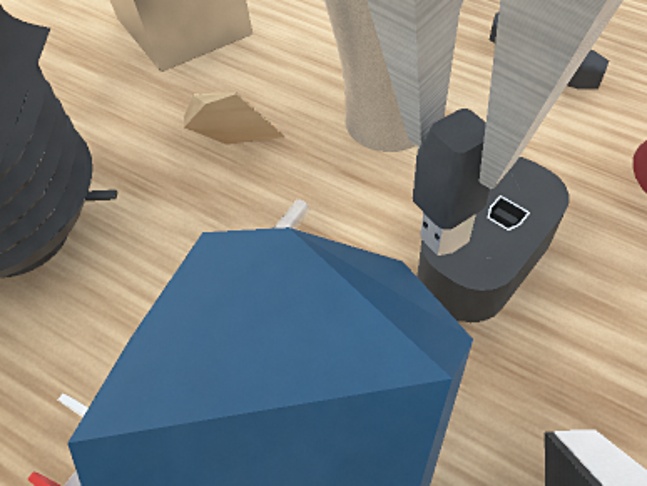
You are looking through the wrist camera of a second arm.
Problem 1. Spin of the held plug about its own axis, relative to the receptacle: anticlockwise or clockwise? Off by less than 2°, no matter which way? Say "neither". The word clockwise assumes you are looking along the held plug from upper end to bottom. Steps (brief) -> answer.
Across its bottom, its midline runs from [429, 225] to [455, 251]
Matched to the receptacle, that would run from [426, 228] to [458, 248]
So it's rolled about 14° clockwise
Answer: Clockwise

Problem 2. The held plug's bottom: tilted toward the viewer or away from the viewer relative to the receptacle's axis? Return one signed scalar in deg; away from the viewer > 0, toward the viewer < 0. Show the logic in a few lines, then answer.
If it were straight, the held plug would be seen about 35° from end-on
It's seen about 35° from end-on
Its upper end leans 35 - 35 = 0°
Answer: 0

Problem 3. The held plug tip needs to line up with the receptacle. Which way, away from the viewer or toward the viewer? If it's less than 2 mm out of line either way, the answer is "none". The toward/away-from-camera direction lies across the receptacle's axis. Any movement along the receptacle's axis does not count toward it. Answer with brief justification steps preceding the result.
Bottom at [442, 238], receptacle at [506, 213]
Gap along the axis ≈ 25.7 mm
Pushed straight in, it lands at [431, 298]
Its miss has a component of 100.6 px toward the viewer
Scale that way ≈ 3.24 px/mm
Offset = 100.6 / 3.24 = 31.0 mm
Answer: Away
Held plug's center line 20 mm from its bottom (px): [454, 173]
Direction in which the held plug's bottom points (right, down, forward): [-0.03, 0.55, 0.83]
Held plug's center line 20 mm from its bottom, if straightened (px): [454, 173]
